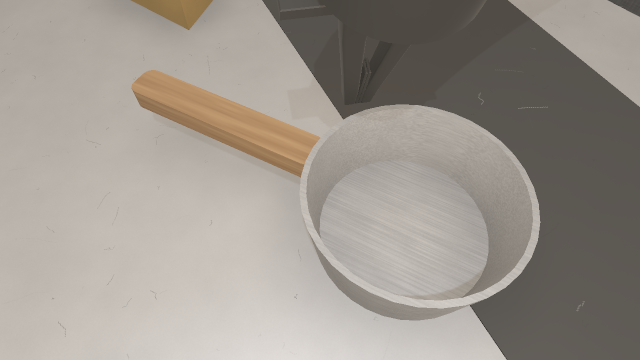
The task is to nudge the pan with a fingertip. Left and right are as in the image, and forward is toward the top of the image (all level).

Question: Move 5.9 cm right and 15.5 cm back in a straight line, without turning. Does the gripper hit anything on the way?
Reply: Yes
